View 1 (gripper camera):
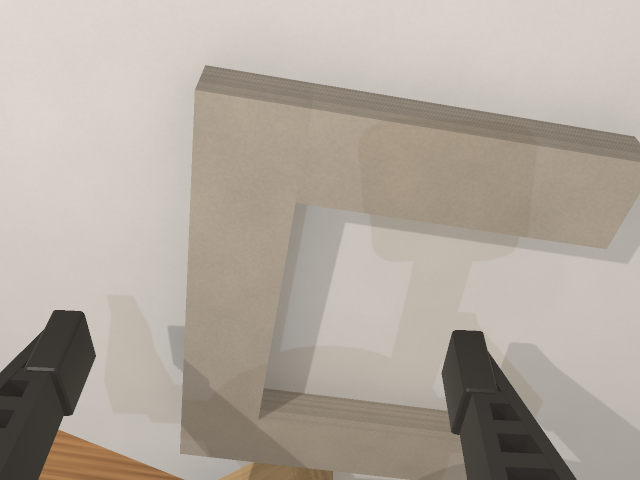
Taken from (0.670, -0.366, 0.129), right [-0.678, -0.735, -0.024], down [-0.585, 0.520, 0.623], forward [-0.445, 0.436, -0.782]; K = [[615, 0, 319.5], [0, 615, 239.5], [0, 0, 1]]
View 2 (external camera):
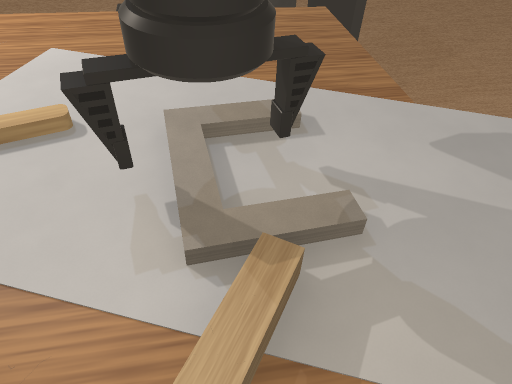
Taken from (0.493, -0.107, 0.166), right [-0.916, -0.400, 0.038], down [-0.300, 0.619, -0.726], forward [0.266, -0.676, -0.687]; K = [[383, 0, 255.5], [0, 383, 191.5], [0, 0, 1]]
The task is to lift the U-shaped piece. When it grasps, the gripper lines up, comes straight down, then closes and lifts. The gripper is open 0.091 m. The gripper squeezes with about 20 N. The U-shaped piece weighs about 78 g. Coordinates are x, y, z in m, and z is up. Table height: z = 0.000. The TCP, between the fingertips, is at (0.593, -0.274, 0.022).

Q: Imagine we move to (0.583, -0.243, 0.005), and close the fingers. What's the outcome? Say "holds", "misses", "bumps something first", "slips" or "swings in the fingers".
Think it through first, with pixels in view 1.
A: Open fingertips: (79, 354) and (374, 368)
Their height above the table: 0.005 m
Way in: clear.
The fingers overlap it by 0.008 m from their tips.
Width at the pads: 0.025 m
Once gripped, the pads press on it about 5° from head-on.
Weight: about 78 g
Center of mass: (326, 318), 0.037 m horizontally from the middle of where it's gripped
The pads can hold that.
Answer: holds

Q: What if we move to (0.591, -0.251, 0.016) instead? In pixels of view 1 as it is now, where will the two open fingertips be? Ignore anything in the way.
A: (58, 357) and (381, 373)

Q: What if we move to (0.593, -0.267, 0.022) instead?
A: (76, 345) and (425, 363)

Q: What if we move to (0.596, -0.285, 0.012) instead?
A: (119, 278) and (470, 296)
